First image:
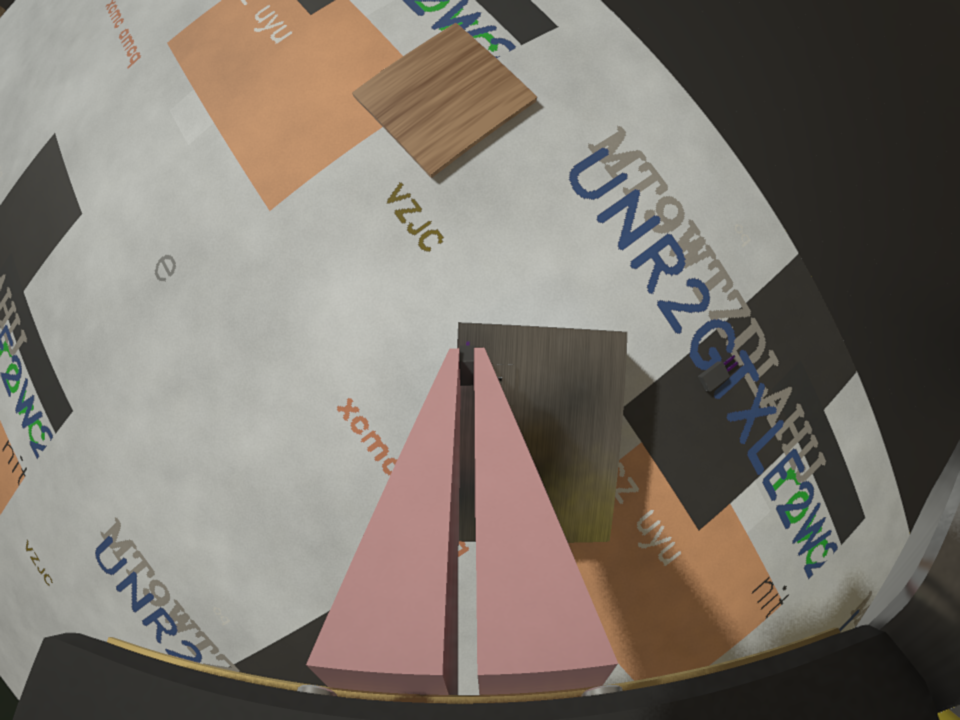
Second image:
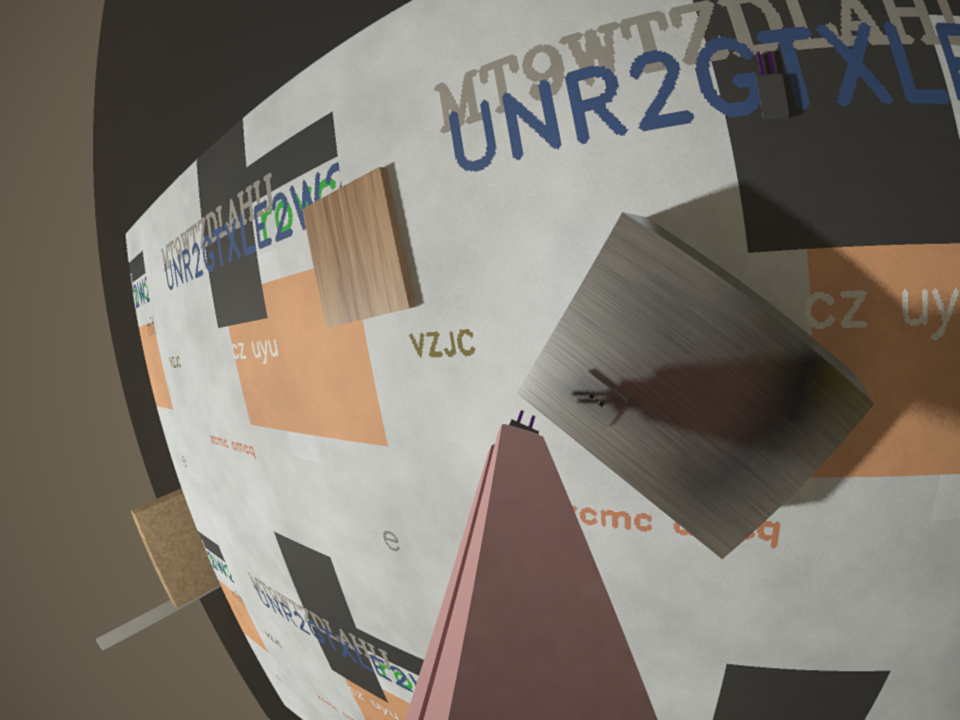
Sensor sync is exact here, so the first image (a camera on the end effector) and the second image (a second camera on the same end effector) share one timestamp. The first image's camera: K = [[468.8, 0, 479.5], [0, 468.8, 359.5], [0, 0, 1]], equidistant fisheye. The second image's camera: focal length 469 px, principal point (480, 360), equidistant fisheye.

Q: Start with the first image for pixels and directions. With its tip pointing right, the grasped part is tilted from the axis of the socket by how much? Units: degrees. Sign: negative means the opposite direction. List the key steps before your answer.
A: Tip at (468, 347)
20 mm back along its center line: (467, 372)
If it were straight, that would be at (468, 348)
The difference has a component of 1.4 px left
At about 3.48 px/mm, that's 1.4 / 3.48 = 0.4 mm
Its rear end leans asin(0.4 / 20) = 1° that way, so its tip points right
So: 1

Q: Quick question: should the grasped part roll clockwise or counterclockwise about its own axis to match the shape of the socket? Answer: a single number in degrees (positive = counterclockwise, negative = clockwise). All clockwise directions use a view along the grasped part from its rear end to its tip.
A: -5

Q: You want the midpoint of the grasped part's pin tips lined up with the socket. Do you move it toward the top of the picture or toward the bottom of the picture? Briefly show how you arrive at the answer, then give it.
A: Tip at (468, 347), socket at (499, 384)
Gap along the axis ≈ 9.5 mm
Pushed straight in, it lands at (467, 347)
Its miss has a component of 36.8 px toward the top of the picture
Scale that way ≈ 2.86 px/mm
Offset = 36.8 / 2.86 = 12.9 mm
So: Down

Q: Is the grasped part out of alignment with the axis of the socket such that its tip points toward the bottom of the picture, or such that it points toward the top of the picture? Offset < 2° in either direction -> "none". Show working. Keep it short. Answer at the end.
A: Tip at (468, 347)
20 mm back along its center line: (467, 372)
If it were straight, that would be at (468, 348)
The difference has a component of 24.2 px toward the bottom of the picture
At about 3.48 px/mm, that's 24.2 / 3.48 = 7.0 mm
Its rear end leans asin(7.0 / 20) = 20° that way, so its tip points toward the top of the picture
So: Up

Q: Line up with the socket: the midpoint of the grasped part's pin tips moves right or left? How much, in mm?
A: Right, 11.1 mm

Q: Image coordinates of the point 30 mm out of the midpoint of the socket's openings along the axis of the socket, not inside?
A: (507, 393)

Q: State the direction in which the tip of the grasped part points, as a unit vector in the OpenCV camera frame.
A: [-0.01, -0.37, 0.93]

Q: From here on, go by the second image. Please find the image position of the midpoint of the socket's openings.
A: (596, 400)

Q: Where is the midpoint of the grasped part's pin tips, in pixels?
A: (527, 414)

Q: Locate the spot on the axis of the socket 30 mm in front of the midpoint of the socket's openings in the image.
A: (551, 441)

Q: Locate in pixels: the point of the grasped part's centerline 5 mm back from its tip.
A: (524, 424)

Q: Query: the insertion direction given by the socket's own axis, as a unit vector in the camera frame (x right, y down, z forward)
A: [0.54, -0.23, 0.81]

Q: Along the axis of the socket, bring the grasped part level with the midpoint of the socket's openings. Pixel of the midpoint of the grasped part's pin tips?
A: (542, 403)

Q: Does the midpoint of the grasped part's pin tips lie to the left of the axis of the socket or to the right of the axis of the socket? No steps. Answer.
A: Left

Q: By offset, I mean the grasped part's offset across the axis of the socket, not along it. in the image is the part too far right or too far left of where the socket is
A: too far left

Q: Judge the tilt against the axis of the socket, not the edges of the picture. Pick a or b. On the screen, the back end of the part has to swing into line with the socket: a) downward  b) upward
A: b

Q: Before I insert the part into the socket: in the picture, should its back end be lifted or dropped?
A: Lifted
